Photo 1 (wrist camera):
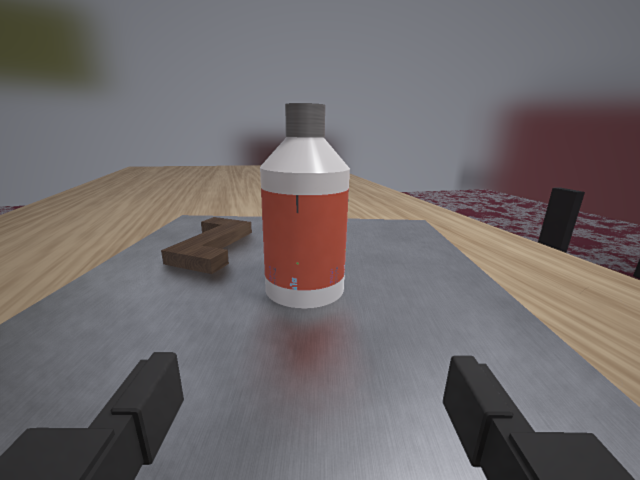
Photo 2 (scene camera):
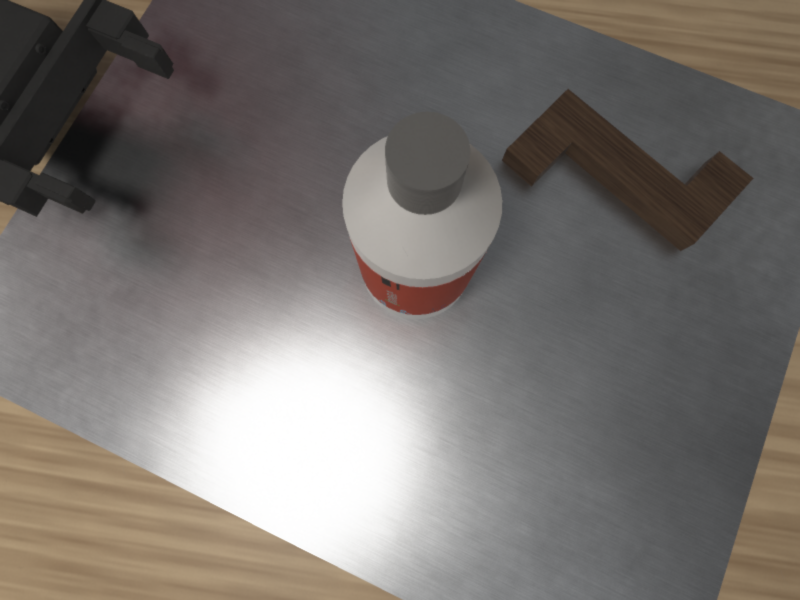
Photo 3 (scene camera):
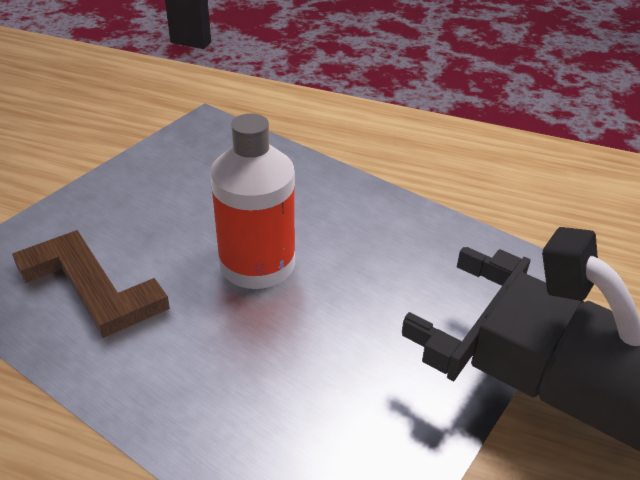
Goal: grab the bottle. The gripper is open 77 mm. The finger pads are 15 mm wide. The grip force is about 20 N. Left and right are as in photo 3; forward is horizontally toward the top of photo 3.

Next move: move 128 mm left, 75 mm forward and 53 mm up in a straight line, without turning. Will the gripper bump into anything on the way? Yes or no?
No
